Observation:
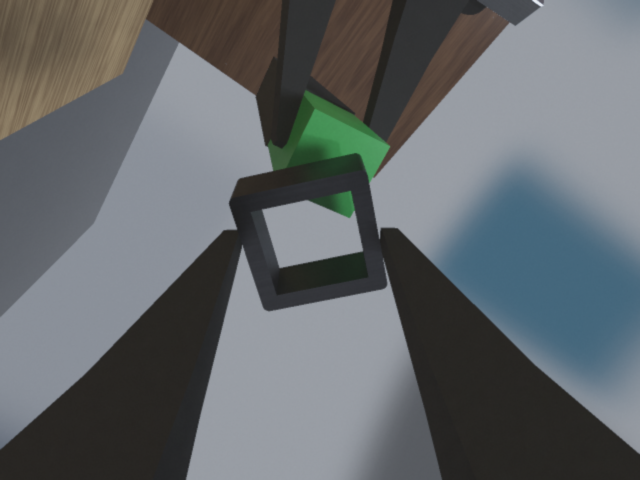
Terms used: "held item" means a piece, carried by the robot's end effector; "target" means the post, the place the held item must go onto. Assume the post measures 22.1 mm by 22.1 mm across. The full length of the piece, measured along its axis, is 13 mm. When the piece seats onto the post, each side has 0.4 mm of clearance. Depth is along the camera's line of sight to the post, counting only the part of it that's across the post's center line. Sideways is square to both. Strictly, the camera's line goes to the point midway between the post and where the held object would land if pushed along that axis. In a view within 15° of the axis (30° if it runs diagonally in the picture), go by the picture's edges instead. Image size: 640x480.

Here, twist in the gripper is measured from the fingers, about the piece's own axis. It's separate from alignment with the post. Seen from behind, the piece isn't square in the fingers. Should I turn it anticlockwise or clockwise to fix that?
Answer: clockwise
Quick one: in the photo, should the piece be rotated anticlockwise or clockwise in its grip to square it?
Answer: It should be rotated clockwise in its grip.
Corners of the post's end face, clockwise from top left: [314, 108], [390, 146], [349, 218], [276, 187]
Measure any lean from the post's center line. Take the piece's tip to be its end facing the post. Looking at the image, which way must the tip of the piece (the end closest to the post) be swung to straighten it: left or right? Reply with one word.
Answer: left
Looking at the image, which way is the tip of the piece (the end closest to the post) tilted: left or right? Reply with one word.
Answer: right
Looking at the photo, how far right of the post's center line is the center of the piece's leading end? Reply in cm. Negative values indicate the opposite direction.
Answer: -1.11
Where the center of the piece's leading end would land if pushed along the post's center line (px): [309, 214]
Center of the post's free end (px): [333, 166]
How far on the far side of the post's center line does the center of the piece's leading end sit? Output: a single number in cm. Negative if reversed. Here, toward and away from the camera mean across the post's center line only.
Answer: +0.94
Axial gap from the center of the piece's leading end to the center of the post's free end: 0.47 cm
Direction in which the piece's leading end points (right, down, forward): [-0.02, -0.44, 0.90]
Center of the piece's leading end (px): [311, 222]
